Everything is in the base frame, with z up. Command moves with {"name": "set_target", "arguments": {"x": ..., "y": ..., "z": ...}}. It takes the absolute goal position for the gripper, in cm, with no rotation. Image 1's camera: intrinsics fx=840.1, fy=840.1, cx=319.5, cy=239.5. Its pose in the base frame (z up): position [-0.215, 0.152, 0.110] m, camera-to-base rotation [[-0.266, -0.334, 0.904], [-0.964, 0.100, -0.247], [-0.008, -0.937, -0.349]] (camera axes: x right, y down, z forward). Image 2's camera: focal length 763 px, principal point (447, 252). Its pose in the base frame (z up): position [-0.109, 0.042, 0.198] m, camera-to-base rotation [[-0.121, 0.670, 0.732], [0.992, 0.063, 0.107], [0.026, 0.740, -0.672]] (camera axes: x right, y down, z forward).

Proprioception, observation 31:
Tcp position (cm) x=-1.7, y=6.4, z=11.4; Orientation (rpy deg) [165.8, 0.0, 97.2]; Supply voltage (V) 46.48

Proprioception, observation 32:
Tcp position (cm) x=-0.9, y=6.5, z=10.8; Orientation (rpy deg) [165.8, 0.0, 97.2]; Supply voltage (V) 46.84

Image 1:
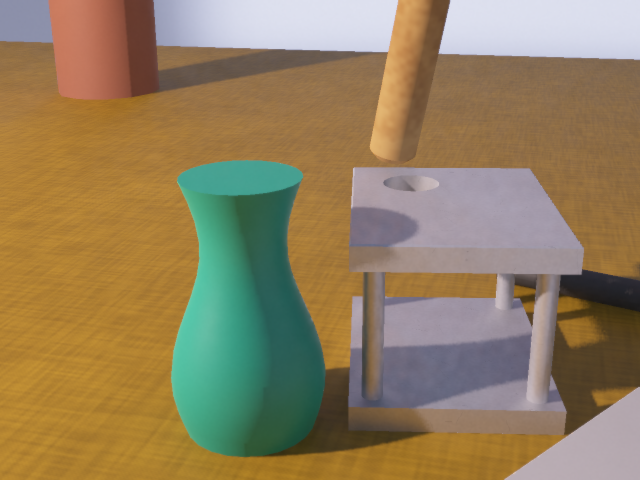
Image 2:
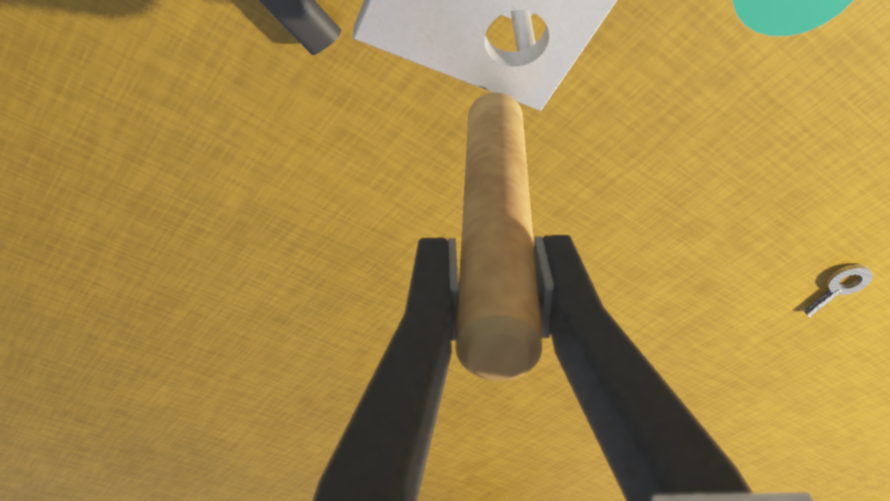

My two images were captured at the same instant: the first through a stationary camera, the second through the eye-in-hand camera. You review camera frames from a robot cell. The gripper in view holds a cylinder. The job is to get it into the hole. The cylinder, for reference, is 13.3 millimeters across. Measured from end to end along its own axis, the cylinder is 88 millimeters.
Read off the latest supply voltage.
46.84 V
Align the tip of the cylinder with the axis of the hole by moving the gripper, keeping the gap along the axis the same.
{"name": "set_target", "arguments": {"x": -2.9, "y": 6.7, "z": 10.8}}
